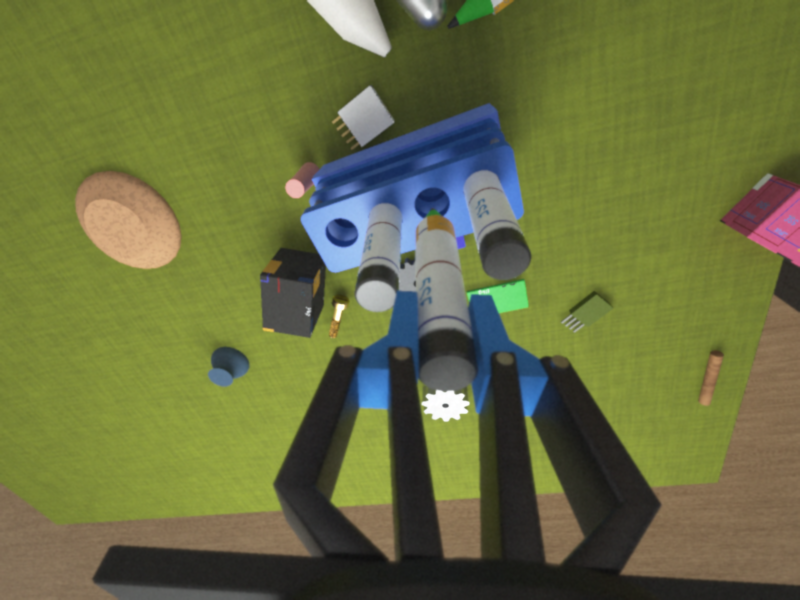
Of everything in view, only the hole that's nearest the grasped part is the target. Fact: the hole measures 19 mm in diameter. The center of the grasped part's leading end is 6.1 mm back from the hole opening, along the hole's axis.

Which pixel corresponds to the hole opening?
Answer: x=432, y=204
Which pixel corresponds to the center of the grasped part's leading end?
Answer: x=432, y=209
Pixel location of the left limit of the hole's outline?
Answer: x=414, y=206
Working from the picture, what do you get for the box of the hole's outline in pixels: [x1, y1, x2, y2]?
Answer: [414, 187, 449, 220]
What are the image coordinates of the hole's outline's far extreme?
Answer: x=433, y=220
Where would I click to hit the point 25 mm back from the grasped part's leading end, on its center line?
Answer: x=434, y=233
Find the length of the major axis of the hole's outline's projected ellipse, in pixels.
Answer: 36
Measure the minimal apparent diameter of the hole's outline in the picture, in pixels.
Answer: 32
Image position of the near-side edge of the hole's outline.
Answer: x=430, y=187
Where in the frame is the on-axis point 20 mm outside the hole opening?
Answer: x=433, y=222
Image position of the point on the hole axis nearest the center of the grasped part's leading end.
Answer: x=432, y=209
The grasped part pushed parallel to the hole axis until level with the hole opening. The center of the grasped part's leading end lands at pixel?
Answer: x=432, y=204
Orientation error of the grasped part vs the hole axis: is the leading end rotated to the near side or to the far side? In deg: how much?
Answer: 0°
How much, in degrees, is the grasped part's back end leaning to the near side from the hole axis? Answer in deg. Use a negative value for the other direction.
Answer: 0
